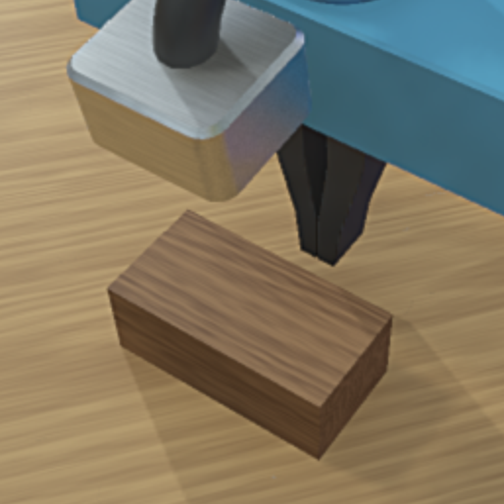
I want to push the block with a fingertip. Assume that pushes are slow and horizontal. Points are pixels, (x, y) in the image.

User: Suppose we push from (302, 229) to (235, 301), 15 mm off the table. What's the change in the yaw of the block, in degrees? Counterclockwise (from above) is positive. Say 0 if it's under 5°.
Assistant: 9
